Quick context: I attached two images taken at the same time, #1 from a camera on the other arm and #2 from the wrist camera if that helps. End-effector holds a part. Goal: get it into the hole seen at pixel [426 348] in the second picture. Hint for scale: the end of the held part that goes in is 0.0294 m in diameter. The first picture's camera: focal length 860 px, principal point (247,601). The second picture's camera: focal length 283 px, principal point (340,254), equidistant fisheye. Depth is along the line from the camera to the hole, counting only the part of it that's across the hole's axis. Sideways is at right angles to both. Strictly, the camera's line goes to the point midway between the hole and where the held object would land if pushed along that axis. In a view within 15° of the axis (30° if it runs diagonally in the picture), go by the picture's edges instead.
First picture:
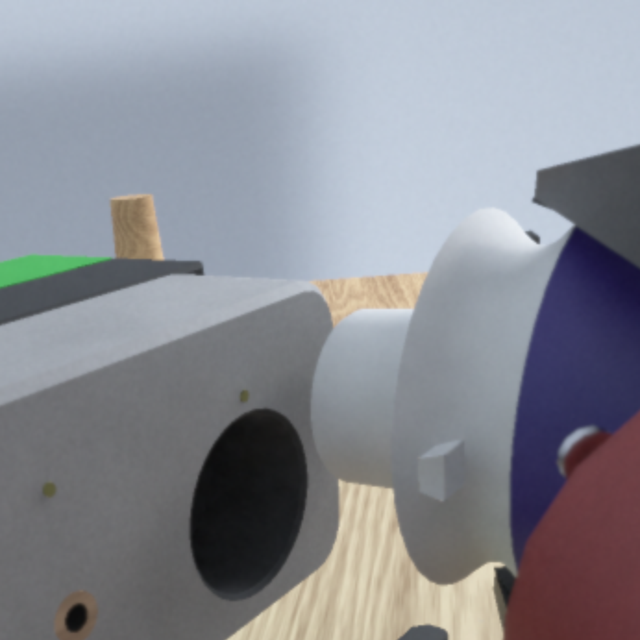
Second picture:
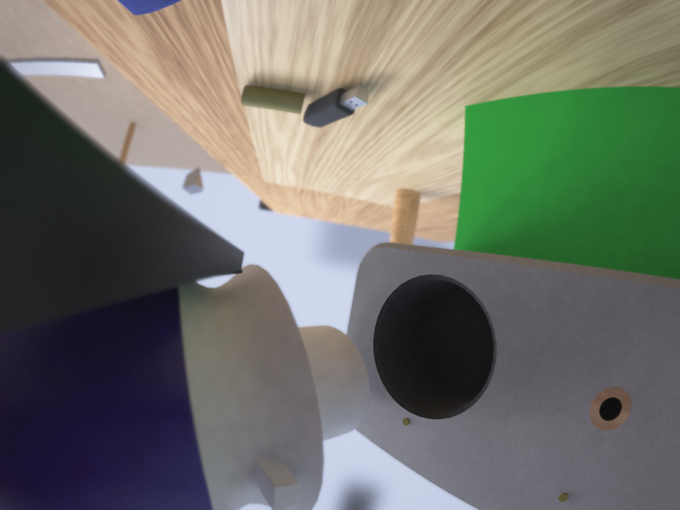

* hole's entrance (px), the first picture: (253,506)
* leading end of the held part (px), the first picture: (354,397)
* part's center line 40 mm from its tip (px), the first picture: (589,415)
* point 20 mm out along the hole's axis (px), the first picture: (352,530)
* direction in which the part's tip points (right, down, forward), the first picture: [-0.80, -0.20, 0.57]
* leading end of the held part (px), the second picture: (333,379)
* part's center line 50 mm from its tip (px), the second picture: (127,401)
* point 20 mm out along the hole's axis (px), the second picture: (362,361)
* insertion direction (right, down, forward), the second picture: [0.78, 0.12, 0.62]
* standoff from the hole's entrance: 9.1 mm
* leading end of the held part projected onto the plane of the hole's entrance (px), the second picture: (359,374)
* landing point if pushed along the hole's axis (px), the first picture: (310,391)

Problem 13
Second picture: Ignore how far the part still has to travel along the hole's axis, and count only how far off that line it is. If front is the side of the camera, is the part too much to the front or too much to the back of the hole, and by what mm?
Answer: Too much to the back, 24.2 mm.

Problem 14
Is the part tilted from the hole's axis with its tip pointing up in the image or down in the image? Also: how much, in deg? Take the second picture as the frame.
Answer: up, 2°

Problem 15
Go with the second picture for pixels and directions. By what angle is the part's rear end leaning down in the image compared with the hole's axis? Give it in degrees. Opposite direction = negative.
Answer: 2

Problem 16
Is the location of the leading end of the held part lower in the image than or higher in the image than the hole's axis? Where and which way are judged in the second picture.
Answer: lower

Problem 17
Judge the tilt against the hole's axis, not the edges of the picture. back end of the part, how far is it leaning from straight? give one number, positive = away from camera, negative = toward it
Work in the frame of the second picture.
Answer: +2°

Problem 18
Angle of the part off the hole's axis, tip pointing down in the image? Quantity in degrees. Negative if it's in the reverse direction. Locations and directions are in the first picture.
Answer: 3

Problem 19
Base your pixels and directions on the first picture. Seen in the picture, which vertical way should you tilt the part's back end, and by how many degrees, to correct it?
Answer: Down, 3°
